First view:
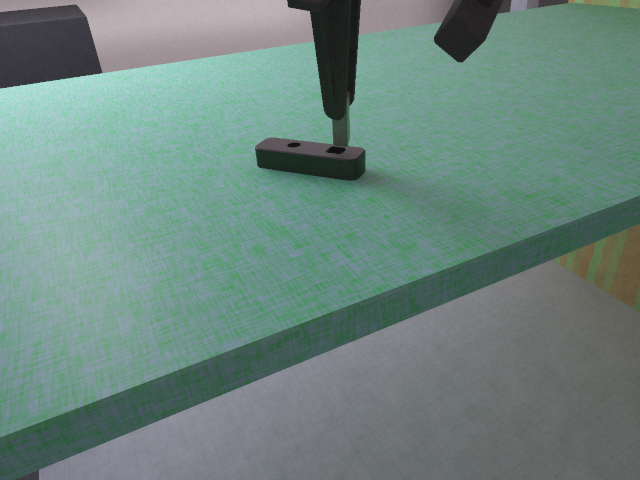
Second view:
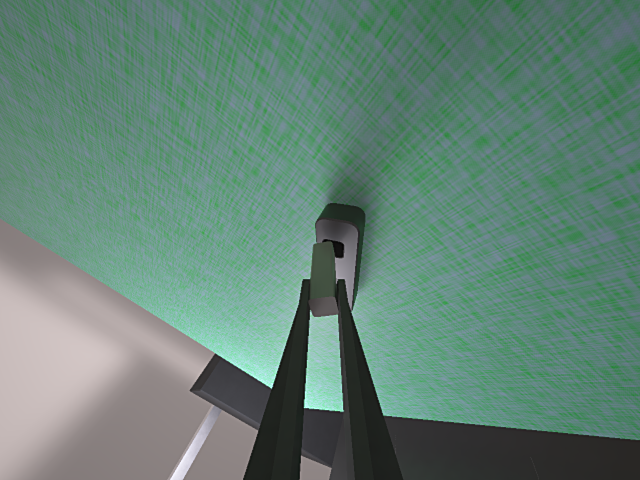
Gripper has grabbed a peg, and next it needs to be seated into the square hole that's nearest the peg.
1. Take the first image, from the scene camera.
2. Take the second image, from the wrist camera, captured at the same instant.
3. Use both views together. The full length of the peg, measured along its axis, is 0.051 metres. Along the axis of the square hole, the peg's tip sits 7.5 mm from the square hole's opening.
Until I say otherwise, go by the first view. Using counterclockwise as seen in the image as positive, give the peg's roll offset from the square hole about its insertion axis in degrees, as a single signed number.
10
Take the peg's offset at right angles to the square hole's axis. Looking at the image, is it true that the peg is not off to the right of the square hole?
No
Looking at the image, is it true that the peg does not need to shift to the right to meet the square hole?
Yes
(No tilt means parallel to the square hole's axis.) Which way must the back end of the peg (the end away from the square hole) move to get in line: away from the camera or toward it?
Away from the camera
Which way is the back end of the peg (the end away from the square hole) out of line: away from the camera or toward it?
Toward it
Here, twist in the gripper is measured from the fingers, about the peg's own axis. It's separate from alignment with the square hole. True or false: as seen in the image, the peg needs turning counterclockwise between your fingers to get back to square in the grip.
False
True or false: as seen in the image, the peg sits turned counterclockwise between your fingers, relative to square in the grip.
True
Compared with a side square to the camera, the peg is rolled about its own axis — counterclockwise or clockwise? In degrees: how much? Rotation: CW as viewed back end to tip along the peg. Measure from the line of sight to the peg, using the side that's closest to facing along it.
Unclear from this view: probably between 22° clockwise and 10° counterclockwise. A closer look or another angle would help.
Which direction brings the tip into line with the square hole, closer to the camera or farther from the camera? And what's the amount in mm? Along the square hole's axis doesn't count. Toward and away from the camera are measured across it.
closer, 2 mm
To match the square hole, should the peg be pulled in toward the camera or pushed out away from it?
Pulled in
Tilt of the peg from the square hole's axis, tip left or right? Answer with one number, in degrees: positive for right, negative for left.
0
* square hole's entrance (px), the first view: [336, 150]
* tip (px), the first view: [341, 141]
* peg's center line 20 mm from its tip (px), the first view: [341, 124]
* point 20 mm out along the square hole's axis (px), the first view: [335, 129]
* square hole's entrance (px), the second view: [333, 248]
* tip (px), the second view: [323, 250]
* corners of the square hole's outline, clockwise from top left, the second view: [322, 238], [343, 243], [343, 258], [323, 254]
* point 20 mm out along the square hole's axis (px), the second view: [324, 268]
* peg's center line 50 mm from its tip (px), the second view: [323, 305]
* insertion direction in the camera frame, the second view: [0.34, -0.62, 0.70]
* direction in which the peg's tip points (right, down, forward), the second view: [0.02, -0.53, 0.85]
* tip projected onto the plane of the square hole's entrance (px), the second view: [327, 243]
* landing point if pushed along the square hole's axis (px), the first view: [341, 148]
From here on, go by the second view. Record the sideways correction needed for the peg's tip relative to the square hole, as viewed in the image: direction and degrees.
Right, 15°
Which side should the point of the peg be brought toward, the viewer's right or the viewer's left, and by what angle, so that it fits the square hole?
The viewer's right, 15°
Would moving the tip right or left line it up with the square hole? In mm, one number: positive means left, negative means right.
-6
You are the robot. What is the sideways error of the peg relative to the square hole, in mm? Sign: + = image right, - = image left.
-6 mm
